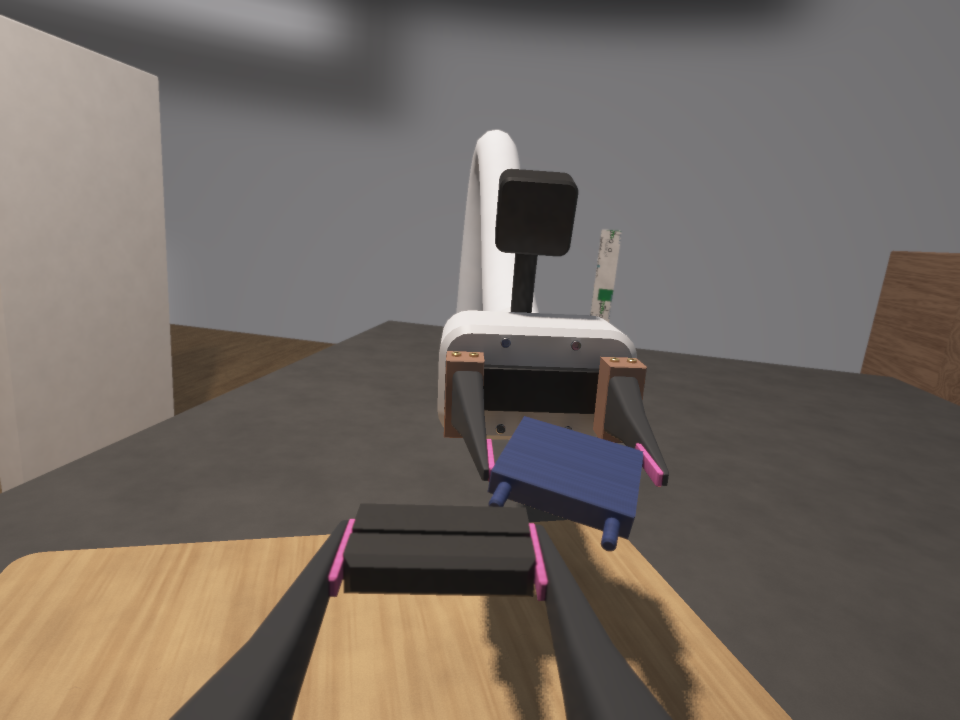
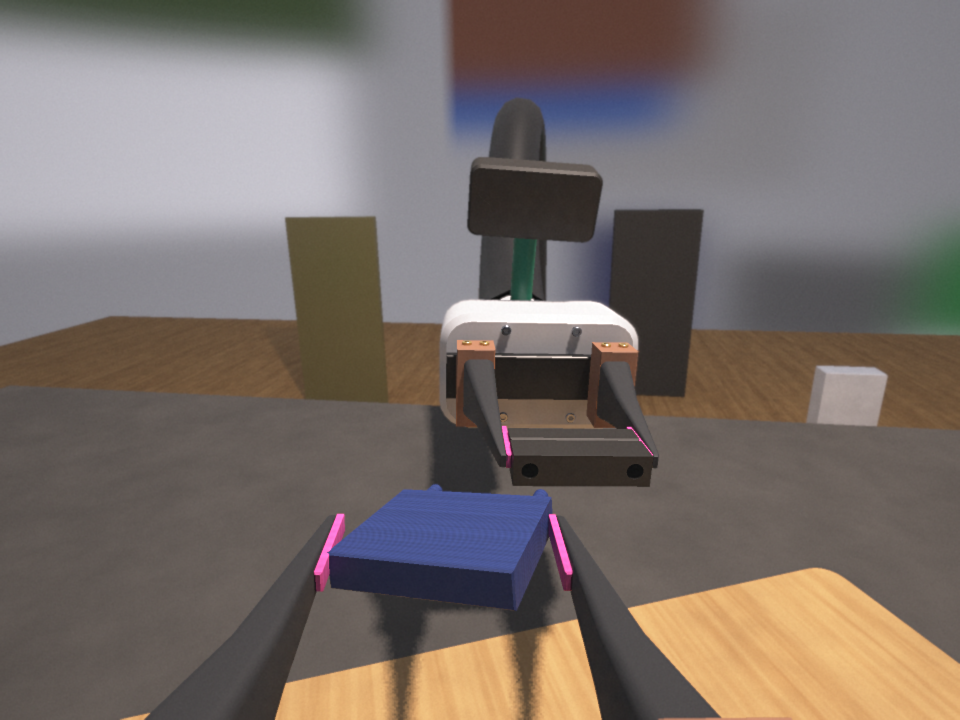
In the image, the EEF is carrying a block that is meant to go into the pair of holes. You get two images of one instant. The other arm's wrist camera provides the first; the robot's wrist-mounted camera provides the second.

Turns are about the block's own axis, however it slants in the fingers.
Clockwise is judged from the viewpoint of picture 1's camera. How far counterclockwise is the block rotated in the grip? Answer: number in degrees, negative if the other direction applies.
-6
